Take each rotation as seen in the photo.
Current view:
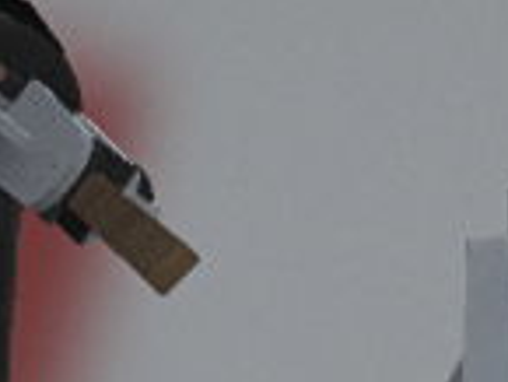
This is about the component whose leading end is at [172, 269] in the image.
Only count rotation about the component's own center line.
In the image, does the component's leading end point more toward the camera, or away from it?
Toward
